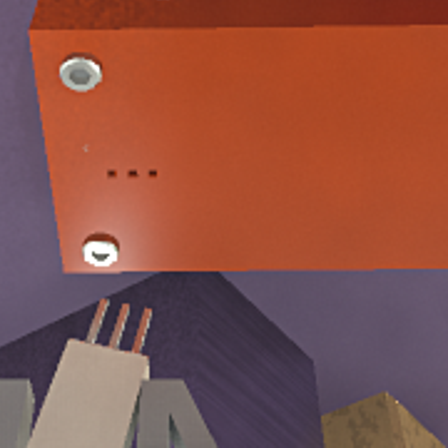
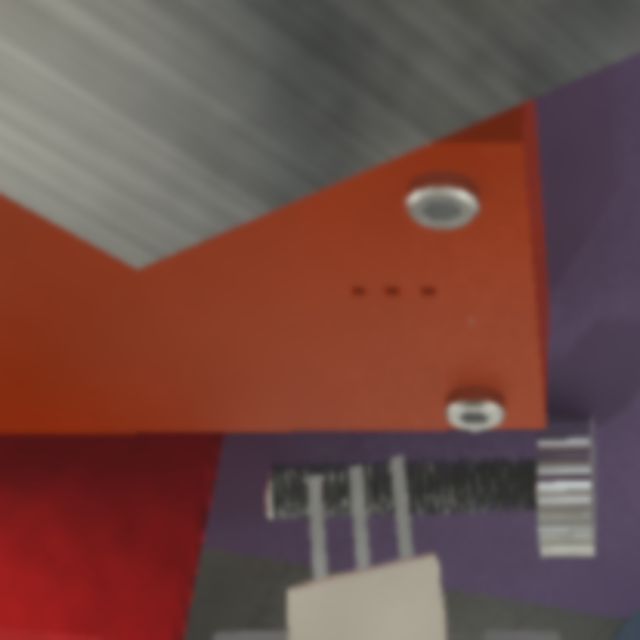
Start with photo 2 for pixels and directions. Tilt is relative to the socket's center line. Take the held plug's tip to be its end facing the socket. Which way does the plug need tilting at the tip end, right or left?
Right
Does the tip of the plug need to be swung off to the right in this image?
Yes.
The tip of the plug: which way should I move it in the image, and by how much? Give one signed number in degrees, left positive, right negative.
-13°
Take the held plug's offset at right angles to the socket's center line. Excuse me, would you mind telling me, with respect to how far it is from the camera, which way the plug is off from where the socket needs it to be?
Too near the camera
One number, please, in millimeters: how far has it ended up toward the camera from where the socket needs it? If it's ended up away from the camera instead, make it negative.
+4.8 mm
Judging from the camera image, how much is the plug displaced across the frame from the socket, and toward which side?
1.0 mm toward the left
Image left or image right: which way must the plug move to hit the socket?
Image right
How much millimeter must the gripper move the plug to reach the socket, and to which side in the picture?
1.0 mm to the right
